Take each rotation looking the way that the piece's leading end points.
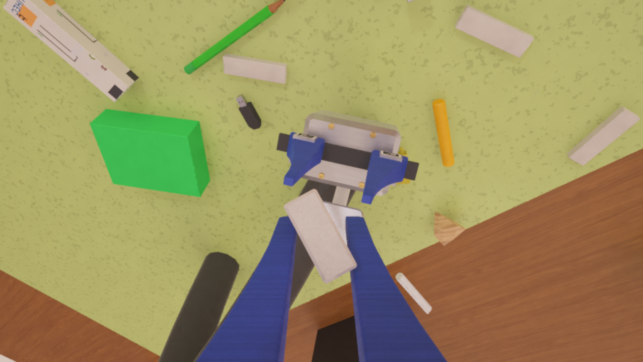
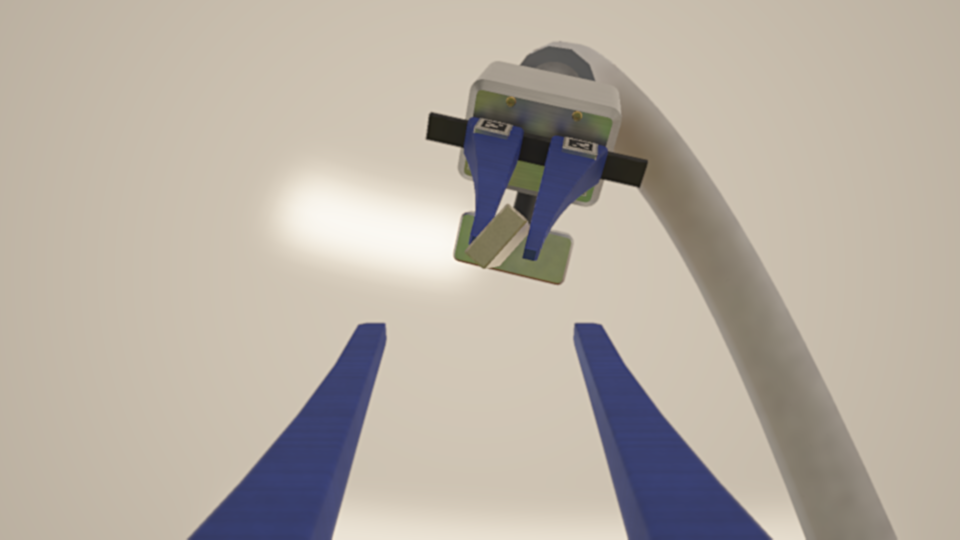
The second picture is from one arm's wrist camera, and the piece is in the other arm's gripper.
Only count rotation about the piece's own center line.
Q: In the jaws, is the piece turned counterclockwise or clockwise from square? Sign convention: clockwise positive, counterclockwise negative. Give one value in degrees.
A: -29
